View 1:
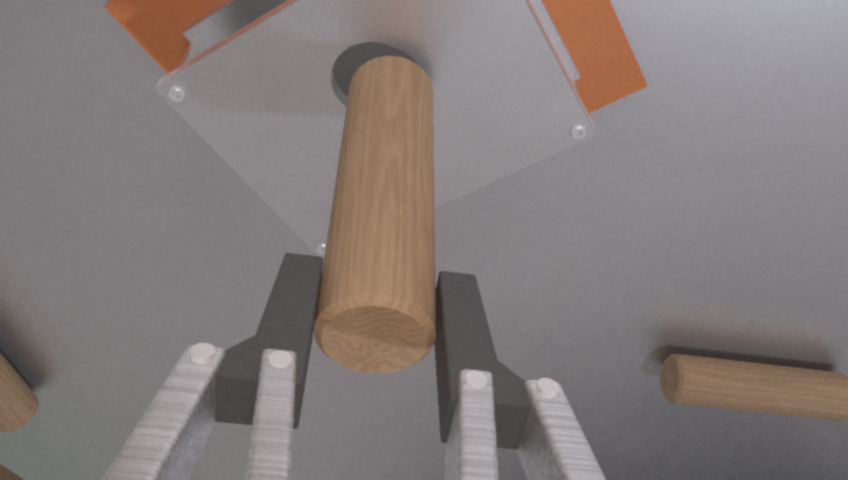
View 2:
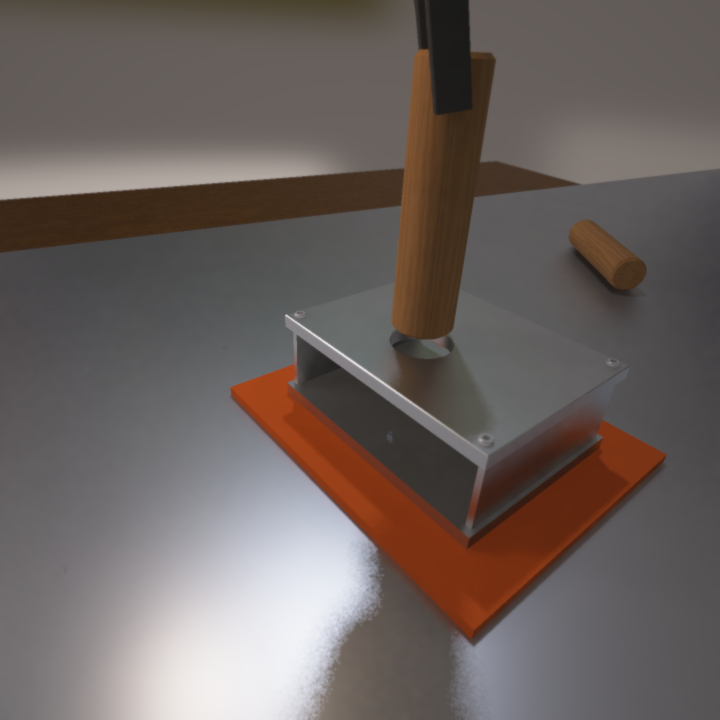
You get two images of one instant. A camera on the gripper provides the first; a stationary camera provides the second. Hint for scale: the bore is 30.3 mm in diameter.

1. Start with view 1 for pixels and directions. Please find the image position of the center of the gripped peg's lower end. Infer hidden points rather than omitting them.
(391, 90)
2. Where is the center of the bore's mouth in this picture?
(373, 80)
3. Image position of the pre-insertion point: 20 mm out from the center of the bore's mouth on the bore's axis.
(369, 111)
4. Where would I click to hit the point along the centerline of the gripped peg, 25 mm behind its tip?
(388, 131)
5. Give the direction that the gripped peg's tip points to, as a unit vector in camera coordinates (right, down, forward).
[0.00, -0.68, 0.73]
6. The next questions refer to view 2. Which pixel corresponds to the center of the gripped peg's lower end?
(421, 326)
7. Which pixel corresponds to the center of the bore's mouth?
(421, 342)
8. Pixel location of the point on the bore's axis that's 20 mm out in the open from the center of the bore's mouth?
(426, 303)
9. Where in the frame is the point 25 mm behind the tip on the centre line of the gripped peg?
(427, 277)
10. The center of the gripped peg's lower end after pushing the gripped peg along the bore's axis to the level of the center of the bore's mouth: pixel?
(420, 335)
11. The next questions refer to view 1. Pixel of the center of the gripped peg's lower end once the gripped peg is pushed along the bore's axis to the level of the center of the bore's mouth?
(392, 83)
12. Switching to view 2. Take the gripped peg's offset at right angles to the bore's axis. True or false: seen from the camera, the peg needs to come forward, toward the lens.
True
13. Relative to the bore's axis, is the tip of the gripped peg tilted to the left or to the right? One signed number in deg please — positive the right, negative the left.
0
